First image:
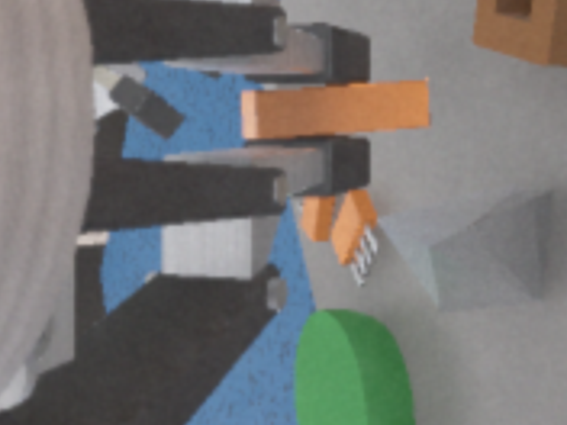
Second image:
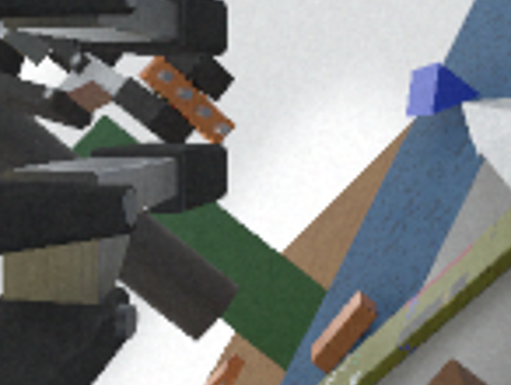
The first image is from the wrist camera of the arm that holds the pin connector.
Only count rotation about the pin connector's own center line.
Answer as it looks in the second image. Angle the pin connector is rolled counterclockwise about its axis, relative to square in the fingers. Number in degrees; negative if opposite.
-4
